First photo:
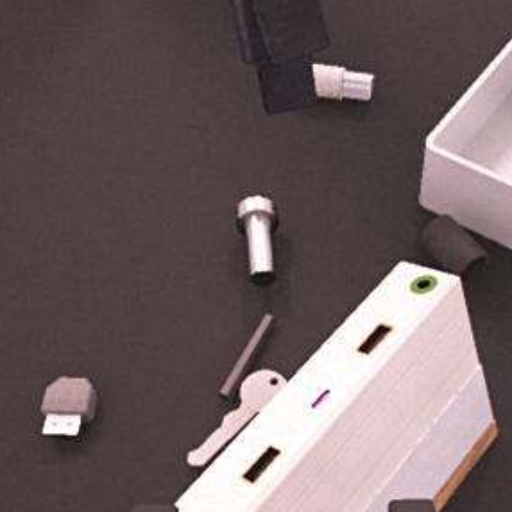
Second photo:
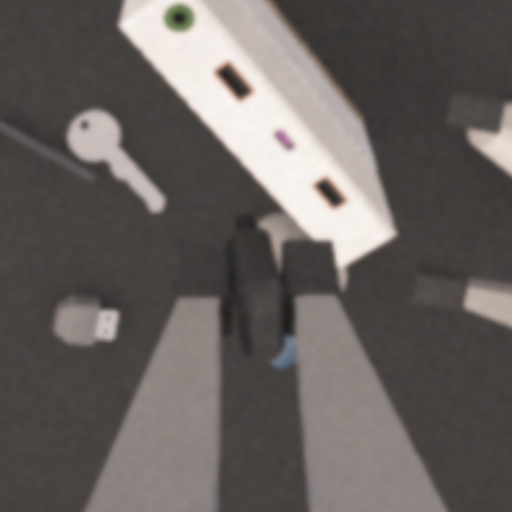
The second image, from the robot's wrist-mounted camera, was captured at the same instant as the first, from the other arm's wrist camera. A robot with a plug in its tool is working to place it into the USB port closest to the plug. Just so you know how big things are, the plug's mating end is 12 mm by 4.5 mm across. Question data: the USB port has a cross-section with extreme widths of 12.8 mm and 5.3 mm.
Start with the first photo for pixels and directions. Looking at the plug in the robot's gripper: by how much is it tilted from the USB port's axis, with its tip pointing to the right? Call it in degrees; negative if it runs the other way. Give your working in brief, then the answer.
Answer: Tip at (291, 106)
10 mm back along its center line: (283, 61)
If it were straight, that would be at (275, 63)
The difference has a component of 8.7 px to the right
At about 4.57 px/mm, that's 8.7 / 4.57 = 1.9 mm
Its tail end leans asin(1.9 / 10) = 11° that way, so its tip points to the left
Answer: -11
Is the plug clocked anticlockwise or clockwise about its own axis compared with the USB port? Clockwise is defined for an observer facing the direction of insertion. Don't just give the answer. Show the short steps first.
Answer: Across its tip, its midline runs from (265, 112) to (316, 101)
Matched to the USB port, that would run from (273, 117) to (308, 95)
So it's rolled about 36° clockwise
Answer: clockwise
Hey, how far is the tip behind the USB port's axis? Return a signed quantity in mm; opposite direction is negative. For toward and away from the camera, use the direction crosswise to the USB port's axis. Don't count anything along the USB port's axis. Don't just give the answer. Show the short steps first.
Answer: The first photo: tip at (291, 106), USB port at (374, 339)
The second photo: tip at (246, 237), USB port at (234, 81)
Let g be the gap along the axis, d the offset away from the first photo's camera, and s the offset to the right in the first photo
s ≈ 0.9 mm
In the first photo it looks 57.0 mm out along the axis: 0.74 g + 0.67 d = 57.0
In the second photo it looks 0.4 mm across the axis (right is positive): -1.0 d + 0.07 s = 0.4
Solving: g = 77.3 mm, d = -0.3 mm
Answer: -0.3
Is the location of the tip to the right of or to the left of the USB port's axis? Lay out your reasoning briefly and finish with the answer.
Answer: Tip at (291, 106), USB port at (374, 339)
Gap along the axis ≈ 77.0 mm
Pushed straight in, it lands at (377, 339)
Its miss has a component of 2.9 px to the right
Scale that way ≈ 3.22 px/mm
Offset = 2.9 / 3.22 = 0.9 mm
Answer: right
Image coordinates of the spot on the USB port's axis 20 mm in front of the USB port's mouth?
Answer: (356, 291)
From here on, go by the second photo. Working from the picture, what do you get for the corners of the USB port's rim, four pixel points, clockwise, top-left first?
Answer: (214, 71), (228, 62), (253, 91), (239, 100)
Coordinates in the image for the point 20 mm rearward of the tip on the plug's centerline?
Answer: (255, 283)
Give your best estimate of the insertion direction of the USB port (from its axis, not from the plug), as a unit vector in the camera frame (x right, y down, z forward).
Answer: [-0.12, -0.53, 0.84]
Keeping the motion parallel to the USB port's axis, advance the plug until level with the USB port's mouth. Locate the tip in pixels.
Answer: (235, 79)
